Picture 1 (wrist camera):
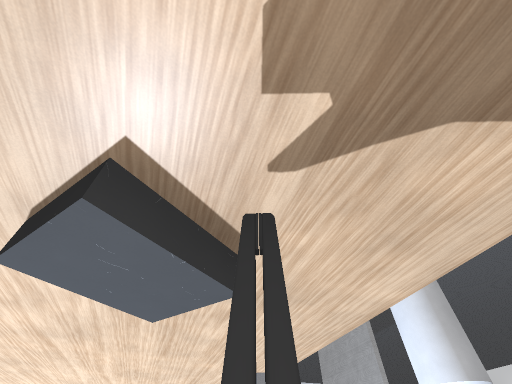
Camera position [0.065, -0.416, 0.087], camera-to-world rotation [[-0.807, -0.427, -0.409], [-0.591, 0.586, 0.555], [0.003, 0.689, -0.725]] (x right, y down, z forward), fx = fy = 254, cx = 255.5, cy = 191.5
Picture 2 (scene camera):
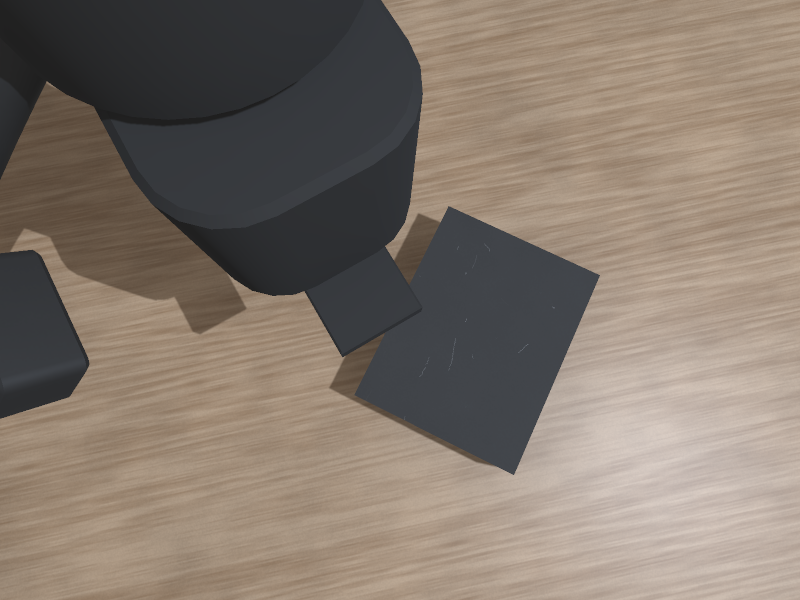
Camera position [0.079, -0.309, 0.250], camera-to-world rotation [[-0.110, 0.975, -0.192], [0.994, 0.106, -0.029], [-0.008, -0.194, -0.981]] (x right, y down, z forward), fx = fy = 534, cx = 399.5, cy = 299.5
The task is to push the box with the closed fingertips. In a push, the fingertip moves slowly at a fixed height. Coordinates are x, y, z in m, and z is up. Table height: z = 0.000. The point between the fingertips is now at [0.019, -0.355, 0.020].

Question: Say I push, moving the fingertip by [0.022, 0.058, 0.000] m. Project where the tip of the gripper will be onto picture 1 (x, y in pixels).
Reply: [152, 261]

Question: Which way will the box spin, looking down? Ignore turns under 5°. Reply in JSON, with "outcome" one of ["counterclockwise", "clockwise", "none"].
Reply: {"outcome": "none"}
